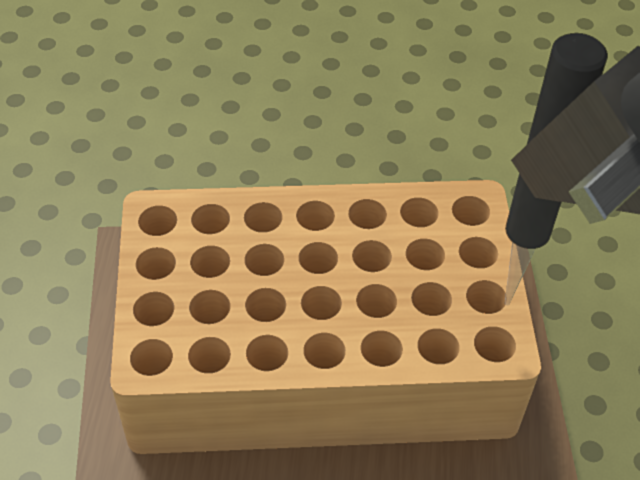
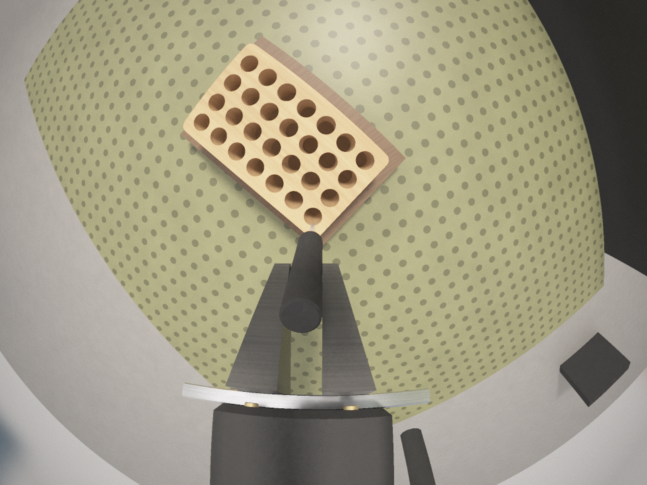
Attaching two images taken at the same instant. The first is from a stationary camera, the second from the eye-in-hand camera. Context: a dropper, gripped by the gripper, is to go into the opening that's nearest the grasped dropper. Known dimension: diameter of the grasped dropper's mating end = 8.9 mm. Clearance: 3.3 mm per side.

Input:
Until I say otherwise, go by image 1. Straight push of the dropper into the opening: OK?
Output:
Yes. It's lined up and straight, so push it straight in.
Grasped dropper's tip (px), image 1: (507, 303)
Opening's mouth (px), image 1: (494, 344)
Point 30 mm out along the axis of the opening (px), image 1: (508, 298)
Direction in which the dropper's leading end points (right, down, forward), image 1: [-0.02, 0.60, 0.80]
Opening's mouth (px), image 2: (312, 216)
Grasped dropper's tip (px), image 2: (313, 224)
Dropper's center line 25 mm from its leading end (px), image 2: (311, 234)
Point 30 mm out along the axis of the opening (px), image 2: (311, 226)
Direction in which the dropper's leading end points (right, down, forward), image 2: [0.00, -0.32, 0.95]
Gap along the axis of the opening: 25.5 mm
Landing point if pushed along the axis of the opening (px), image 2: (314, 216)
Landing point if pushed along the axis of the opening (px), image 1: (495, 341)
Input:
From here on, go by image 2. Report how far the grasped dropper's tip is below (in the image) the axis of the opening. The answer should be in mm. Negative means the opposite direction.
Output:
-0.3
